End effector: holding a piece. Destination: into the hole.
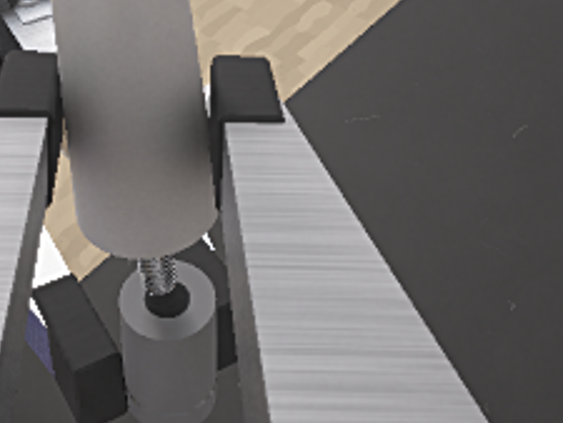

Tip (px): [158, 281]
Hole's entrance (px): [167, 298]
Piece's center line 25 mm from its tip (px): [142, 164]
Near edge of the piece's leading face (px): [159, 295]
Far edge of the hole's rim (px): [166, 279]
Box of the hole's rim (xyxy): [144, 279, 190, 318]
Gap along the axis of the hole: 1.9 mm
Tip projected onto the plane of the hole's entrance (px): [159, 289]
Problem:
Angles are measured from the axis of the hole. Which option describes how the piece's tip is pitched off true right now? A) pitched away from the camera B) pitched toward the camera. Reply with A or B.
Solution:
B
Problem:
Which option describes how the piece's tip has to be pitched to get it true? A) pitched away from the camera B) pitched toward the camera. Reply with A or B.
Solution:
A
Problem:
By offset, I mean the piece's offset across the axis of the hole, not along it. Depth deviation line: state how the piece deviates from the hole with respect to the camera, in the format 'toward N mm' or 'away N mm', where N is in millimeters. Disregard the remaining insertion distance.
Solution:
away 1.8 mm
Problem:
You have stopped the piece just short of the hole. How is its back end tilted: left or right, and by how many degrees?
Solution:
Left, 3.9°
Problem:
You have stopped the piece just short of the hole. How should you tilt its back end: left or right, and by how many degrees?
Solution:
Right, 3.9°
